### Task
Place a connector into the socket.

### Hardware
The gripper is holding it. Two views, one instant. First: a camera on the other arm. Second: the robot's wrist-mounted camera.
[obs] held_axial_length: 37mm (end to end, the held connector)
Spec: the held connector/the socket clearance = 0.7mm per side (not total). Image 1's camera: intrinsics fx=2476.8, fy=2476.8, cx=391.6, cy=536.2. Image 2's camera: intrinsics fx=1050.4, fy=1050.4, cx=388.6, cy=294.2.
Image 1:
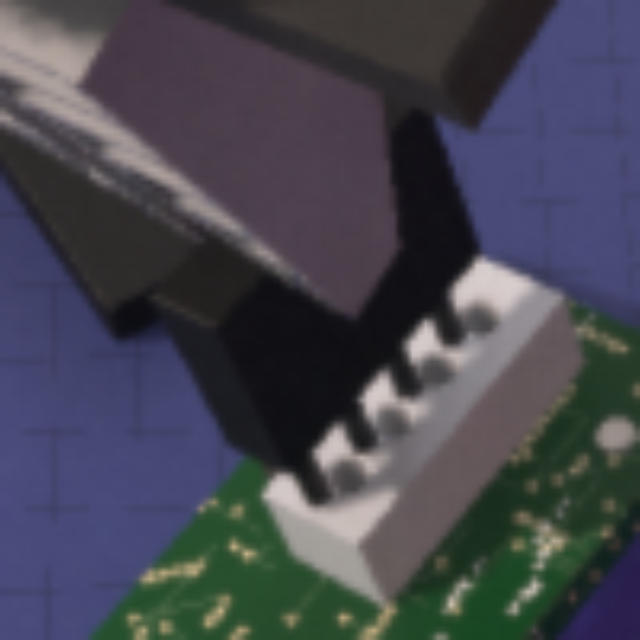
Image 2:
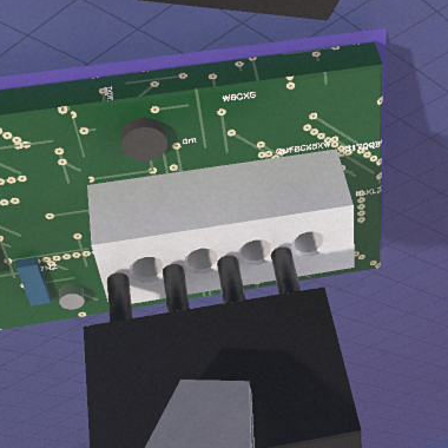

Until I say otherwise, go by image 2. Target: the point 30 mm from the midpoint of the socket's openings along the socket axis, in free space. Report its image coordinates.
(259, 422)
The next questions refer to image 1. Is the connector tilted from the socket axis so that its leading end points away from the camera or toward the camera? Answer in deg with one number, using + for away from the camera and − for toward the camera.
-1
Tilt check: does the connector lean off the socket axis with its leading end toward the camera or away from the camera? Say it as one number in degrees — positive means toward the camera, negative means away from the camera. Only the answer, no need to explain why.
+1
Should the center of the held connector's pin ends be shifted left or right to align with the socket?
right
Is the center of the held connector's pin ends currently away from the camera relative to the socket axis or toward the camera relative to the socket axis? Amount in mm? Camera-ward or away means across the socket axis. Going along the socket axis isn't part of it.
toward, 2.3 mm
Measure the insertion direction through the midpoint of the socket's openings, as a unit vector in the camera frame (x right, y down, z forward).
[0.24, 0.55, 0.80]
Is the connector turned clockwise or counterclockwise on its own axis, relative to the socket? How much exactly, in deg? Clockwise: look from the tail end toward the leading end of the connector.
0°
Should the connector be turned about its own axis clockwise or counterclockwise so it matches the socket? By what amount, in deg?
0°
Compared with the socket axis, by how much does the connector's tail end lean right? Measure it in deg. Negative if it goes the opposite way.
-1
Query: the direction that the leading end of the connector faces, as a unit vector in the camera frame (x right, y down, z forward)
[0.26, 0.56, 0.79]
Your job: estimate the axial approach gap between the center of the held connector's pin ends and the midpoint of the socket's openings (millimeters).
1.2 mm
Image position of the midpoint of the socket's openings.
(414, 393)
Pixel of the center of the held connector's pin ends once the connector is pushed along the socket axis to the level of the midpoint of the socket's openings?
(389, 422)
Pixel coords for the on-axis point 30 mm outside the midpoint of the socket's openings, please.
(343, 214)
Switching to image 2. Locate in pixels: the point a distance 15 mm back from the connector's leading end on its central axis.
(212, 344)
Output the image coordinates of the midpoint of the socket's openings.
(229, 256)
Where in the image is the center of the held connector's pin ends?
(200, 266)
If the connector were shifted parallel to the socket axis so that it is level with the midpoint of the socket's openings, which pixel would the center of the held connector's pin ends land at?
(199, 260)
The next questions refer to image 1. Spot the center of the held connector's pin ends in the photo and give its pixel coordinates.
(386, 415)
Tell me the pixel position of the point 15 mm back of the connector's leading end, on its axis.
(348, 329)
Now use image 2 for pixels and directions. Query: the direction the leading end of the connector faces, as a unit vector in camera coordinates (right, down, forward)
[-0.23, -0.74, 0.64]
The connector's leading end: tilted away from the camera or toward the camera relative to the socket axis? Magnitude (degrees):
away, 1°
